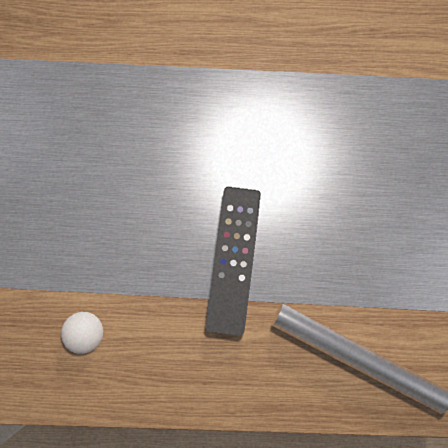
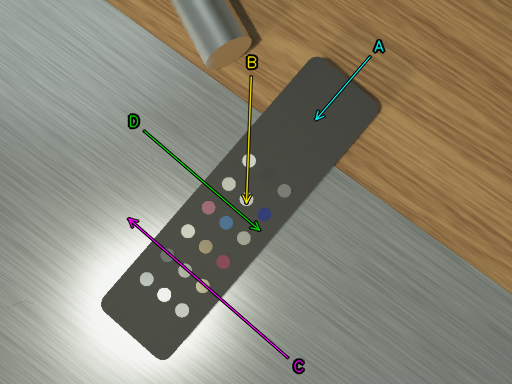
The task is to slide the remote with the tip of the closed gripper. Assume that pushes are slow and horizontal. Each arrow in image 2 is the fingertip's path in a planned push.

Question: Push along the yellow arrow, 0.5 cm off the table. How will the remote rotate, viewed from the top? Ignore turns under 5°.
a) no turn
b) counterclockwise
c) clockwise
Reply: c
